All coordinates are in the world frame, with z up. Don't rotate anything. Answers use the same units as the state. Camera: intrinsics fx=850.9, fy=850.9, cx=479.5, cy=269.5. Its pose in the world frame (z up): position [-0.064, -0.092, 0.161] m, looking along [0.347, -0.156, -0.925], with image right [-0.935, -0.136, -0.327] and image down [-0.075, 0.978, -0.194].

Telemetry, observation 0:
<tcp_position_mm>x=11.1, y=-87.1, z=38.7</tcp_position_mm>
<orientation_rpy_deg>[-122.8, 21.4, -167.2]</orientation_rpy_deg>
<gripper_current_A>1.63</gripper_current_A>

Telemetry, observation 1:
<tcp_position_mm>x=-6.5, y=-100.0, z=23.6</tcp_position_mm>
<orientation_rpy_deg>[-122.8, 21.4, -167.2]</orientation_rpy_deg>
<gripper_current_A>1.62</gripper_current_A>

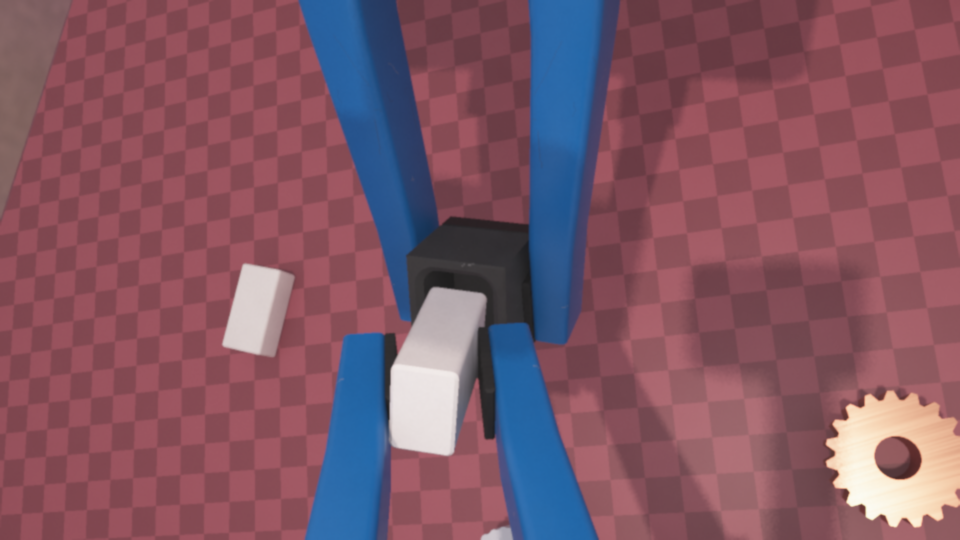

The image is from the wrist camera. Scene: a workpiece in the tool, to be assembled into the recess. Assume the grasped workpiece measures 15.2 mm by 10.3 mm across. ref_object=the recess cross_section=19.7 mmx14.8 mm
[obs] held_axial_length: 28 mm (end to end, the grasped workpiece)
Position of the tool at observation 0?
x=11.1, y=-87.1, z=38.7
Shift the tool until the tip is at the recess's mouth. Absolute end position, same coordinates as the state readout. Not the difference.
x=-1.2, y=-102.3, z=10.5
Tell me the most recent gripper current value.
1.62 A
